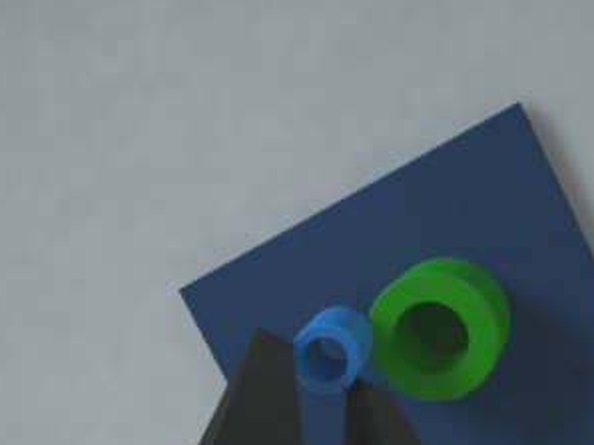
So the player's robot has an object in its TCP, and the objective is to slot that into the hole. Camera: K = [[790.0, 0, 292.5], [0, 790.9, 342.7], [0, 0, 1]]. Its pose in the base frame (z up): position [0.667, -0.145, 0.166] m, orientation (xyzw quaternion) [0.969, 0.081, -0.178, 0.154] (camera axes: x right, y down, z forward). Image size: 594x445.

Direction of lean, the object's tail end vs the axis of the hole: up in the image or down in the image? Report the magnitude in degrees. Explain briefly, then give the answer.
Leading end at (340, 338)
10 mm back along its center line: (330, 352)
If it were straight, that would be at (323, 353)
The difference has a component of 1.4 px up in the image
At about 5.1 px/mm, that's 1.4 / 5.1 = 0.3 mm
Its tail end leans asin(0.3 / 10) = 2° that way, so its leading end points down in the image
=> up, 2°
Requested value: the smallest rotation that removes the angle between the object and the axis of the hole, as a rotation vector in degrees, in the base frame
[2, -8, 0]
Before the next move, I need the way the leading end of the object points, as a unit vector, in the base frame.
[-0.13, -0.04, -0.99]
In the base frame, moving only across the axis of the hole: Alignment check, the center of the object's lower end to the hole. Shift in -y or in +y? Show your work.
Move right ≈ 17.8 mm, along [0.99, 0.11, 0.00]
Move down in the image ≈ -1.7 mm, along [0.11, -0.99, 0.00]
y: 17.8 × 0.11 + -1.7 × -0.99 = 3.6 mm
=> +y
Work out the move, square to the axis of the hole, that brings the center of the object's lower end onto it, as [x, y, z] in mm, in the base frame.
[17.5, 3.7, 0.0]
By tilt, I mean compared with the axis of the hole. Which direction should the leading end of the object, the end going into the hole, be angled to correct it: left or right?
right
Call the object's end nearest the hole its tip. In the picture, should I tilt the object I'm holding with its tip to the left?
No
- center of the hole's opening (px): (430, 338)
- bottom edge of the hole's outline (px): (428, 374)
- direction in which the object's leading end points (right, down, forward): [0.24, -0.26, 0.94]
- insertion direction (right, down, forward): [0.37, -0.27, 0.89]
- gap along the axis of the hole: 1.1 mm
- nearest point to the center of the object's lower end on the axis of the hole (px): (429, 340)
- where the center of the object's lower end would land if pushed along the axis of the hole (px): (341, 337)
